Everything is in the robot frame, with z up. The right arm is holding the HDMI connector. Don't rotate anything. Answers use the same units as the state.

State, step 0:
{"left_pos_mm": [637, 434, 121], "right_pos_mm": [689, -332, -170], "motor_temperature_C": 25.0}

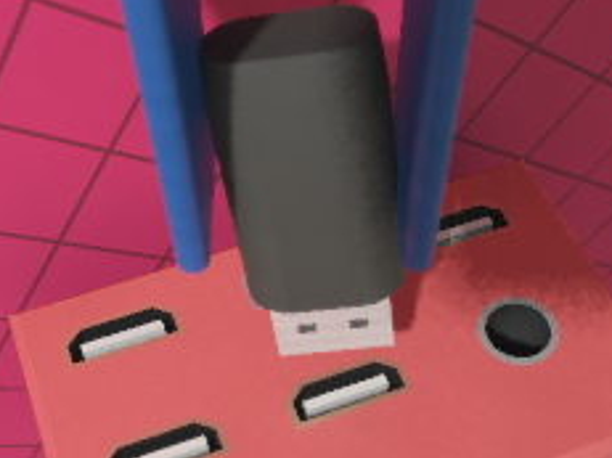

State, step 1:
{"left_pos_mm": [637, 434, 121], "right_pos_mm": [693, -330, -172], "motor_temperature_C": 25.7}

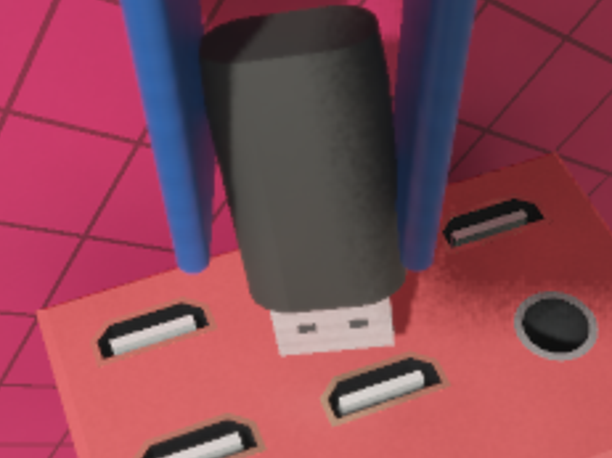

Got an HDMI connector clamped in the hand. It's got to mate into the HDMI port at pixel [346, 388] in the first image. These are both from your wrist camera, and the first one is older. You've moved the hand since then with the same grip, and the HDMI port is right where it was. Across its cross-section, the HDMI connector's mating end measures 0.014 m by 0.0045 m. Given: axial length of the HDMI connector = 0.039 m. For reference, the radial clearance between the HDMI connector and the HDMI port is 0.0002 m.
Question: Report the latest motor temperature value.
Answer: 25.7 C
